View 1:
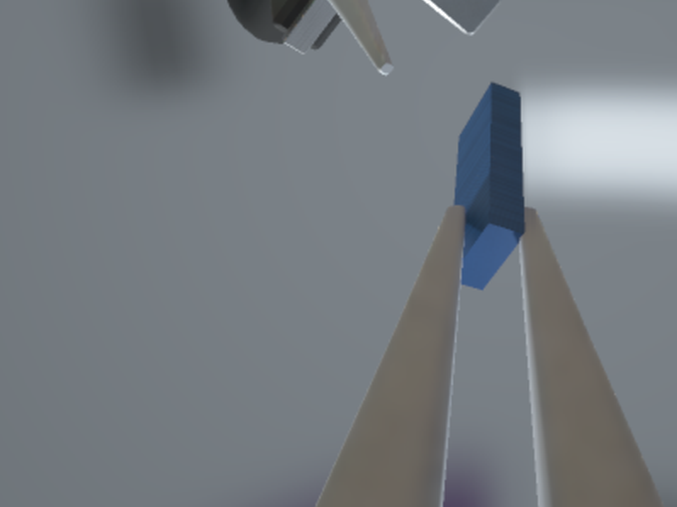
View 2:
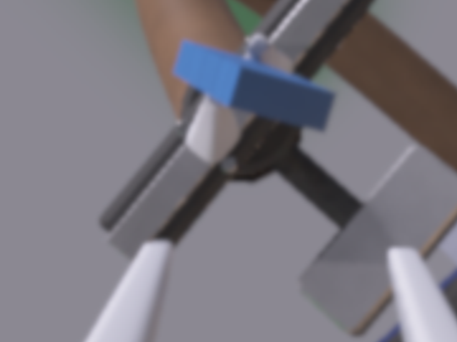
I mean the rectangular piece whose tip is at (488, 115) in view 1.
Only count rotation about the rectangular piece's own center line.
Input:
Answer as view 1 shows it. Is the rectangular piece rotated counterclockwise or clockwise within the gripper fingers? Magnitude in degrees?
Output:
24° clockwise
